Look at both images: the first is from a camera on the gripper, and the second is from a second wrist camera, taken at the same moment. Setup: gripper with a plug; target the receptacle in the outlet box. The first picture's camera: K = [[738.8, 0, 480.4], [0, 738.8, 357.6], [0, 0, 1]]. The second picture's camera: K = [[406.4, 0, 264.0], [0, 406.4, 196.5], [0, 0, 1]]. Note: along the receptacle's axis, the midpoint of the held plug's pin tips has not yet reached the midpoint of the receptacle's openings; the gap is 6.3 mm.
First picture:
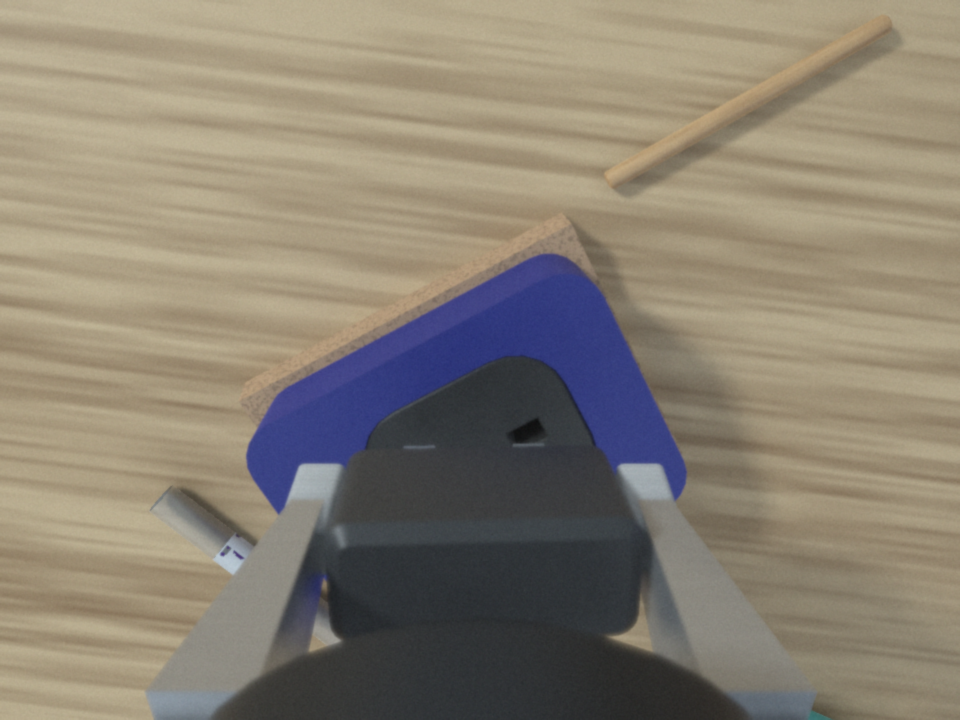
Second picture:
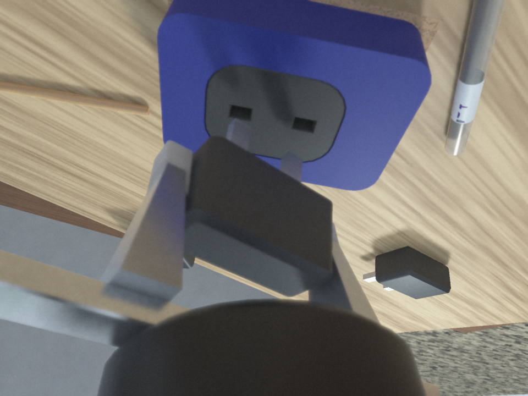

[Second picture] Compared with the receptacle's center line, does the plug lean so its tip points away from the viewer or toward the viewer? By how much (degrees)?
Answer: 1 degree toward

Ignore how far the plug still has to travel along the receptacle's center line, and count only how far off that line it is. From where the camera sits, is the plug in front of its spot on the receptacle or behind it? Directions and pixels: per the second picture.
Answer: behind

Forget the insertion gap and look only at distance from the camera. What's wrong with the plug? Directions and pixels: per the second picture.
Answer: Too far from the camera.

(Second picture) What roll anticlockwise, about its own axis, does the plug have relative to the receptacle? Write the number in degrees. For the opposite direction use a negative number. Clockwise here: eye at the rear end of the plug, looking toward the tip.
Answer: -28

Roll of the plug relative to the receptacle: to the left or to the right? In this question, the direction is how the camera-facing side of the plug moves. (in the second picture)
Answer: Right

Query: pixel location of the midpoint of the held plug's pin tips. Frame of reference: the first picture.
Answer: (474, 452)

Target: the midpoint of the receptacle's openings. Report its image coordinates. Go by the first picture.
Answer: (482, 458)

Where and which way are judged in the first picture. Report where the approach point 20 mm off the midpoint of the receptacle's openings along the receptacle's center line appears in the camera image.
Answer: (488, 506)

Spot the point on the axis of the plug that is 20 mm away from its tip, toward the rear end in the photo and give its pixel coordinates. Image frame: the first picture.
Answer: (478, 500)

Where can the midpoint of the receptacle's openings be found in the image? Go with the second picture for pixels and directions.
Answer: (272, 119)

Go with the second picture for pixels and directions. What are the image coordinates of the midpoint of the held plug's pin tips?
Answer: (267, 141)

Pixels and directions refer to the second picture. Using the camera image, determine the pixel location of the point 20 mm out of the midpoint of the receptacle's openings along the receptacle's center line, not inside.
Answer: (266, 161)

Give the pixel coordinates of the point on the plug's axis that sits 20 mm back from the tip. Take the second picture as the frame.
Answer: (260, 187)

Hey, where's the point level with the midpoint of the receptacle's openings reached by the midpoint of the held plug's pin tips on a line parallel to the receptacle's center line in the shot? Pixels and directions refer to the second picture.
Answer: (269, 129)

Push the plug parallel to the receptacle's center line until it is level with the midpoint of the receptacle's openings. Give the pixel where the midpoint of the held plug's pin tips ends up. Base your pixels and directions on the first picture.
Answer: (472, 439)

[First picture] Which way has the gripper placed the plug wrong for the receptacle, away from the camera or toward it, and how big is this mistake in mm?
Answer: Toward the camera, 4.6 mm.

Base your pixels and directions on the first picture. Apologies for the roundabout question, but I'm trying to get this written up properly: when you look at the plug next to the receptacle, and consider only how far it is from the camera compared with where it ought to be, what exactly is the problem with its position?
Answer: It's too close to the camera

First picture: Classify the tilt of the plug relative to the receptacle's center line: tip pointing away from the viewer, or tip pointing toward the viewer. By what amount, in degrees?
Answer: 1 degree away
